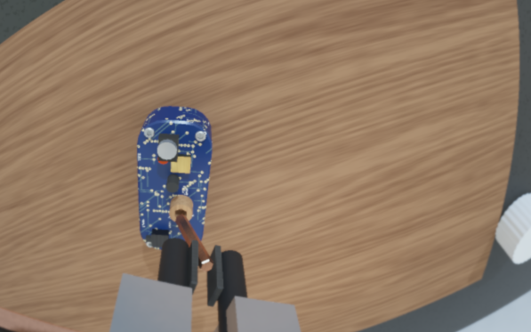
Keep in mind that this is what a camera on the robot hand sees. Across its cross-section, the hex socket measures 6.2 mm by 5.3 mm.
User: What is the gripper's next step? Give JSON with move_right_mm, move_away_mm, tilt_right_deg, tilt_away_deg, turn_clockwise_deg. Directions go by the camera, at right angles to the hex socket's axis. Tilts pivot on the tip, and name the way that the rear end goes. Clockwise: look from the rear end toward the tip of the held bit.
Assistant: {"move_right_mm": -0.2, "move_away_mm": 0.1, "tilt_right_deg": -17, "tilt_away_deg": 13, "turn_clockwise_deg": -12}
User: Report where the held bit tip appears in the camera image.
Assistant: (180, 219)
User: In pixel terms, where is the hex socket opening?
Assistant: (180, 214)
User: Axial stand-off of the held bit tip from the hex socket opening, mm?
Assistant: 4 mm
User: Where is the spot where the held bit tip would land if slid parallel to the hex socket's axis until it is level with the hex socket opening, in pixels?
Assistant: (181, 213)
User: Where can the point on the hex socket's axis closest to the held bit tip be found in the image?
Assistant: (180, 219)
